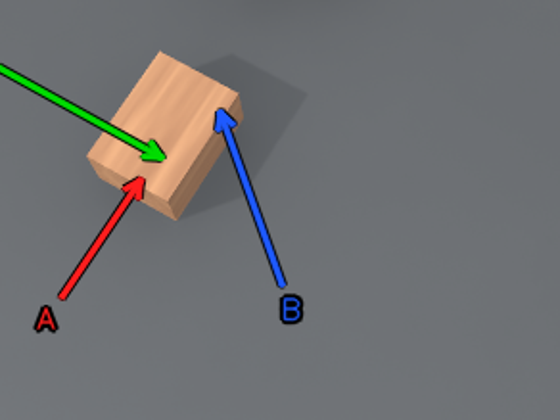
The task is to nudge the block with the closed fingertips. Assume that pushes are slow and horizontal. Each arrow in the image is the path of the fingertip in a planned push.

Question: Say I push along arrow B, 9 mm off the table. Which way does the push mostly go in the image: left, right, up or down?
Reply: up

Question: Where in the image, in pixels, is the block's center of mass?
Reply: (168, 136)

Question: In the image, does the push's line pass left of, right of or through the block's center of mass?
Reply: Right of it

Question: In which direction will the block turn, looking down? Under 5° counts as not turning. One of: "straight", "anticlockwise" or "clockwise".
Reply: anticlockwise
